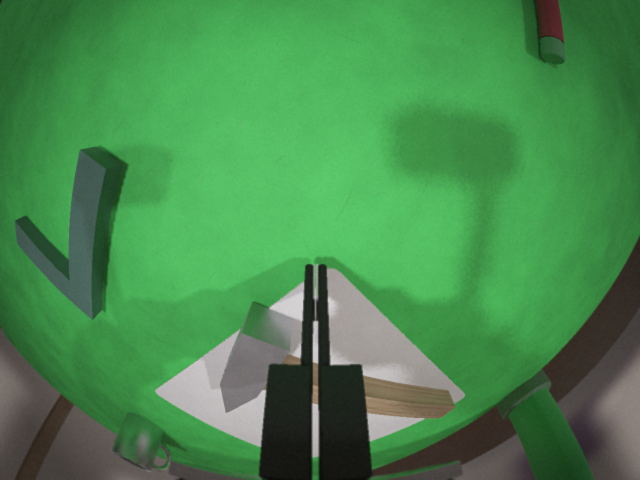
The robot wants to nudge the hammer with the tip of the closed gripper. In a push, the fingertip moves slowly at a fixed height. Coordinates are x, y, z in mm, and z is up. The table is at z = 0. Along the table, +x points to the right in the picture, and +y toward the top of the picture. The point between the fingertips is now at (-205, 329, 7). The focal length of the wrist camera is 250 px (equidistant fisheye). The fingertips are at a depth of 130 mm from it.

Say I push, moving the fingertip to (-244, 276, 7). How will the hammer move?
It slides, and turns counterclockwise by about 15° (seen from above).
